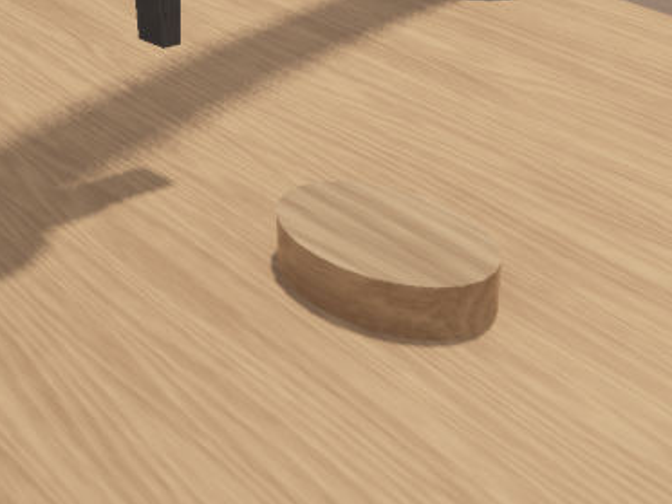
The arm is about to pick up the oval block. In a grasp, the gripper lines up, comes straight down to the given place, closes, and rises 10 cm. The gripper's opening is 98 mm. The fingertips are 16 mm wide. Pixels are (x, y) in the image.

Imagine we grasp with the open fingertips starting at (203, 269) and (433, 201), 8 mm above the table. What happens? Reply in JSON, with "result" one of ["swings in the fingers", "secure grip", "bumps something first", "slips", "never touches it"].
{"result": "secure grip"}
